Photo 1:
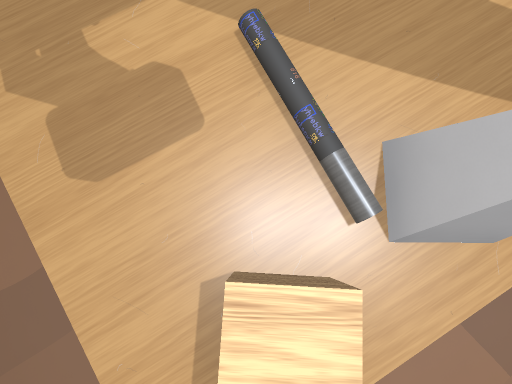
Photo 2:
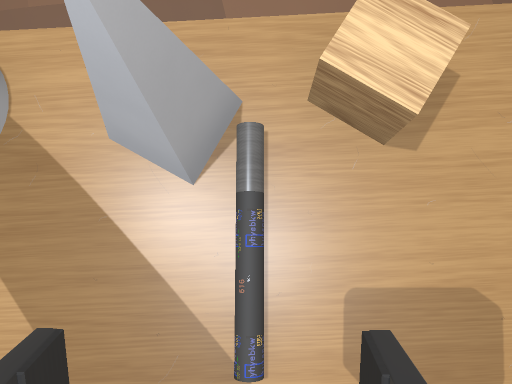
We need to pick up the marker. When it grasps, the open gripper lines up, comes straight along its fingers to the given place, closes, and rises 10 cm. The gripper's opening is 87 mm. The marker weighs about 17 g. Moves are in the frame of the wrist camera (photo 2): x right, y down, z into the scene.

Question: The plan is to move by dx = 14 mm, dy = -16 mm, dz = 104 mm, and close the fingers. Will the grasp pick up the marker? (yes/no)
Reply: yes

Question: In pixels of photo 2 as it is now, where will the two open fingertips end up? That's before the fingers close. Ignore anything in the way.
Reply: [181, 254] and [337, 255]
